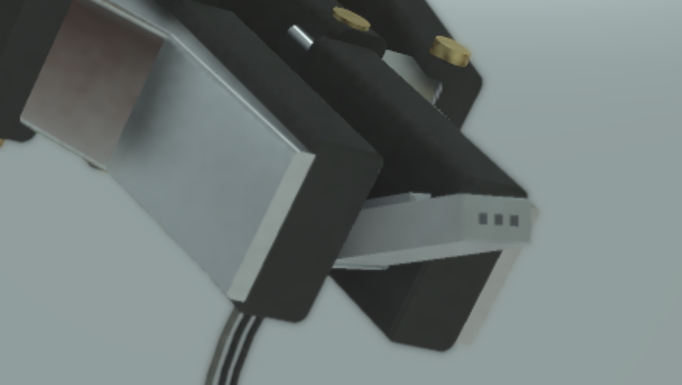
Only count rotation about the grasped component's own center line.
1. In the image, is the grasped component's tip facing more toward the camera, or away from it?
Toward

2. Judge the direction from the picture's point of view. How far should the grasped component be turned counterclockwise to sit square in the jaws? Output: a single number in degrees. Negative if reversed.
-7

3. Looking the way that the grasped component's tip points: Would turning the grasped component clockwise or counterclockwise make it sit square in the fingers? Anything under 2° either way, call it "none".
Counterclockwise

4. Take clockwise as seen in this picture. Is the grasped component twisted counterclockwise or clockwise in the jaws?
Counterclockwise
